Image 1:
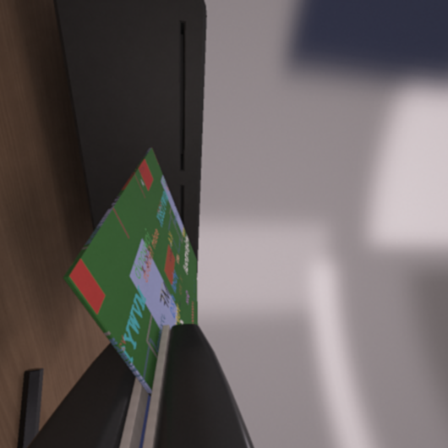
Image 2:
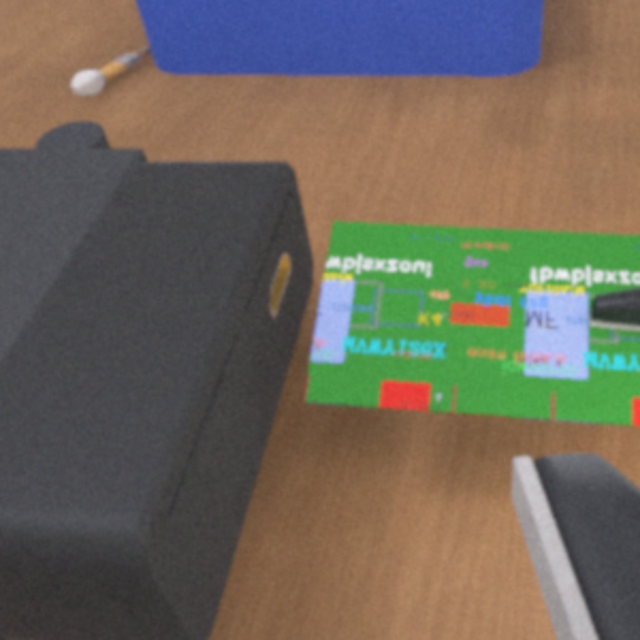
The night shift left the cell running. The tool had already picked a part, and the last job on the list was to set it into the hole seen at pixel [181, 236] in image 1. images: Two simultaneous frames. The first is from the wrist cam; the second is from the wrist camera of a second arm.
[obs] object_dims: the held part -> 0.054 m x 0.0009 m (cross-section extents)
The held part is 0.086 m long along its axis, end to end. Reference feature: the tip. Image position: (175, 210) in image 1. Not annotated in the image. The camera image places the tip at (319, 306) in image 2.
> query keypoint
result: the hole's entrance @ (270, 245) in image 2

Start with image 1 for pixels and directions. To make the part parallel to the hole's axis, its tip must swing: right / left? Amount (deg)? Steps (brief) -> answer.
Tip at (175, 210)
50 mm back along its center line: (166, 277)
If it were straight, that would be at (174, 277)
The difference has a component of 7.6 px left
At about 3.58 px/mm, that's 7.6 / 3.58 = 2.1 mm
Its tail end leans asin(2.1 / 50) = 2° that way, so its tip points right
Answer: Left, 2°
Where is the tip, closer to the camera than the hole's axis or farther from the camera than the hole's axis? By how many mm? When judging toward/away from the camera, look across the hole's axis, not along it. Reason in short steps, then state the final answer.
Image 1: tip at (175, 210), hole at (181, 236)
Image 2: tip at (319, 306), hole at (270, 245)
Let g be the gap along the axis, d the offset away from image 1's camera, and s the offset to the right in image 1
s ≈ -2.7 mm
In image 1 it looks -11.3 mm out along the axis: 0.46 g + 0.89 d + 0.02 s = -11.3
In image 2 it looks 12.8 mm out along the axis: 0.95 g + 0.23 d - 0.19 s = 12.8
Solving: g = 18.3 mm, d = -22.1 mm
Answer: Closer, 22.1 mm
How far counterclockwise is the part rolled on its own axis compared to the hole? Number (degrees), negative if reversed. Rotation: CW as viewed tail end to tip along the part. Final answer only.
20
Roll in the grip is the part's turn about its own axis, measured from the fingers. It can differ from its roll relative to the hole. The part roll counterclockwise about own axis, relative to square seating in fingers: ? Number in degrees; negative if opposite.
12
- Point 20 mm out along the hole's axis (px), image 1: (182, 255)
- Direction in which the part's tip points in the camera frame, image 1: [-0.13, -0.51, 0.85]
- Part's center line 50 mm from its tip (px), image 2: (506, 317)
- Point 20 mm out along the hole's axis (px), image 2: (338, 246)
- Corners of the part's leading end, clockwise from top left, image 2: (332, 225), (332, 226), (304, 397), (304, 396)
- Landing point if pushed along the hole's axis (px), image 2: (253, 305)
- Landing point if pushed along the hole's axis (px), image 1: (176, 195)
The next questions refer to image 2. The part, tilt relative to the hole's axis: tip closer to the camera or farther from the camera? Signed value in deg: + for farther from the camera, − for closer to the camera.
-1
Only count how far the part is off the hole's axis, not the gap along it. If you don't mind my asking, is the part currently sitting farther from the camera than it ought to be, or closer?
closer
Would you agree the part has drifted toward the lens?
Yes
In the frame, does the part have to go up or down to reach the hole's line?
It has to go up in the frame.
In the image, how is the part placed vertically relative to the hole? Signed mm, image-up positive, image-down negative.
-16.9 mm
